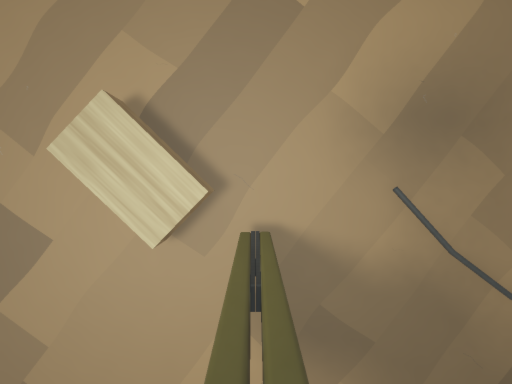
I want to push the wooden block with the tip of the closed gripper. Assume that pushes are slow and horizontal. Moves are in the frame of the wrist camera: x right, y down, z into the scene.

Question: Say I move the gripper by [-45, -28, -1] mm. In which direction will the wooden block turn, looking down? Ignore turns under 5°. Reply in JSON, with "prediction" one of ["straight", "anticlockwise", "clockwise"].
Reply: {"prediction": "straight"}

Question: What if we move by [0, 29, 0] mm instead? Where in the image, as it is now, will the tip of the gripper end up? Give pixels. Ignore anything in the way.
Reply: [255, 293]

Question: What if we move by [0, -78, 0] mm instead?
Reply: [255, 107]
